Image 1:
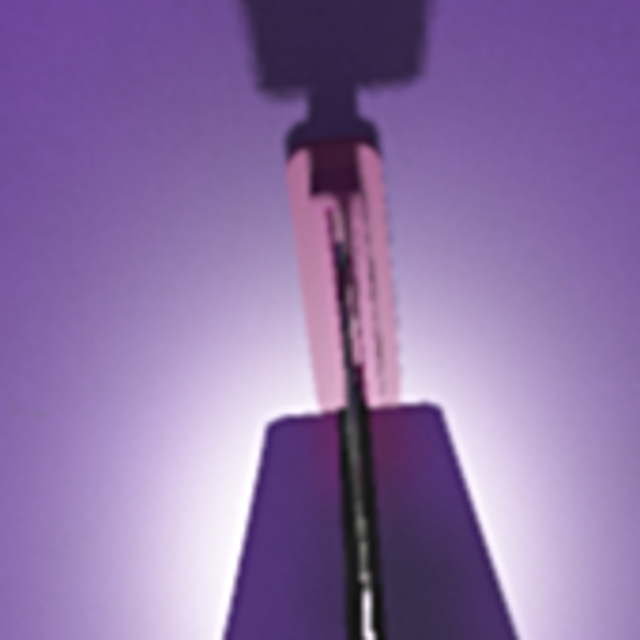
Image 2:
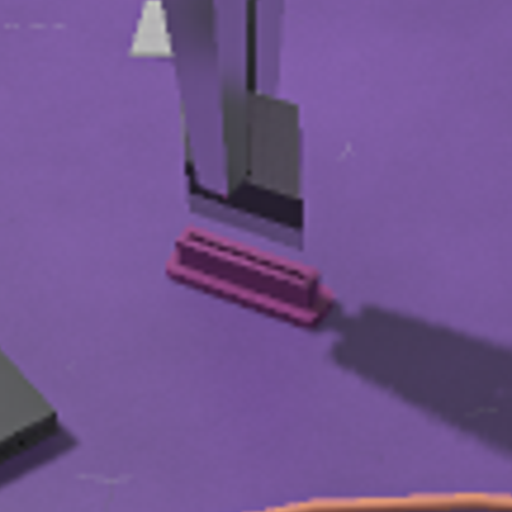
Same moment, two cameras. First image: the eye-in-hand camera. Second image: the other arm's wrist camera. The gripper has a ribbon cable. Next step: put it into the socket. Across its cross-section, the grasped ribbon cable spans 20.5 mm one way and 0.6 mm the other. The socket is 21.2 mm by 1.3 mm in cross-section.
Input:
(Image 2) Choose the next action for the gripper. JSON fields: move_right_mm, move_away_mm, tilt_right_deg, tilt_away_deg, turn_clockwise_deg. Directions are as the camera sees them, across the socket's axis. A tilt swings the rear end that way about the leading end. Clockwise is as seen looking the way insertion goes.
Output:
{"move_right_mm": 0.0, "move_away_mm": 0.0, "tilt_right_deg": 0, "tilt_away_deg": 0, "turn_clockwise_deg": 0}
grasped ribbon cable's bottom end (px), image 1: (350, 346)
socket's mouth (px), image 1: (348, 316)
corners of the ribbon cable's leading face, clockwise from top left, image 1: (335, 245), (342, 244), (364, 439), (357, 439)
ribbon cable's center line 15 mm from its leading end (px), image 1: (356, 444)
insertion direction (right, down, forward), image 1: [-0.04, -0.60, 0.80]
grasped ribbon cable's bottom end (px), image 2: (245, 230)
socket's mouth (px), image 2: (247, 255)
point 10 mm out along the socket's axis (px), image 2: (244, 206)
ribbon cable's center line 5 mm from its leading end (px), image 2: (244, 205)
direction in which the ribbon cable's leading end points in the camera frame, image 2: [0.03, 0.81, 0.59]
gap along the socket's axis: 5 mm
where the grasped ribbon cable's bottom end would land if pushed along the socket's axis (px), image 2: (247, 255)
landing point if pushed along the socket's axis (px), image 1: (348, 316)
